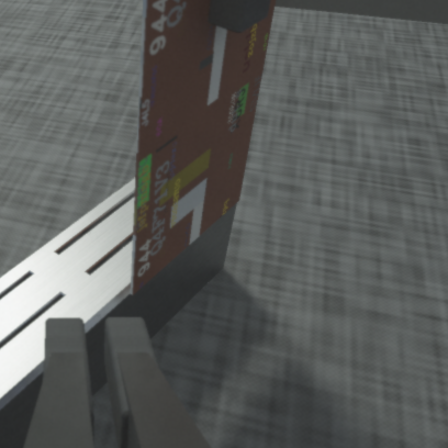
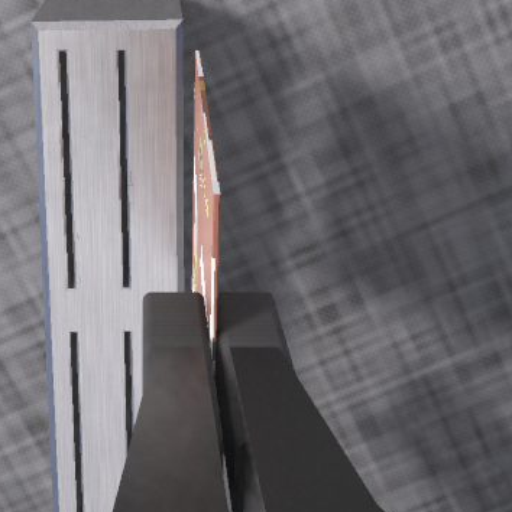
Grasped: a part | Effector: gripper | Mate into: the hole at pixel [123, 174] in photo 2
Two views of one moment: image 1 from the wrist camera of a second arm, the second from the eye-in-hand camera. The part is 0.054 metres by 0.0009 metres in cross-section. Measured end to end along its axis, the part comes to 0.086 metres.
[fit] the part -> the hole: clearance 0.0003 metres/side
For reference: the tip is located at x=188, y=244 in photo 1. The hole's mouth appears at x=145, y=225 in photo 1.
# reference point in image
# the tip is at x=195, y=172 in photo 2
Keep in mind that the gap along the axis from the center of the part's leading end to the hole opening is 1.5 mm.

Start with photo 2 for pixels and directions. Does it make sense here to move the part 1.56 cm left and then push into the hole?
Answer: Yes. It's already straight, so go ahead.

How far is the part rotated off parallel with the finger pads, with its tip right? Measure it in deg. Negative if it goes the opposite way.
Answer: 1
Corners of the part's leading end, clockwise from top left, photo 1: x=133, y=291, x=234, y=201, x=237, y=203, x=135, y=292
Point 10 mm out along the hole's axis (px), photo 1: x=147, y=201
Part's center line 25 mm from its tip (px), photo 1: x=196, y=178
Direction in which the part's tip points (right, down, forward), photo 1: [0.05, 0.75, 0.65]
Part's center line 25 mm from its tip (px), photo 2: x=199, y=215
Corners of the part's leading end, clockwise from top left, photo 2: x=195, y=57, x=199, y=57, x=195, y=281, x=191, y=281
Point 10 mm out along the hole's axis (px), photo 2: x=122, y=189
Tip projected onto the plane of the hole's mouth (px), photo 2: x=195, y=170
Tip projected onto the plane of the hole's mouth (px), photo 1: x=188, y=247
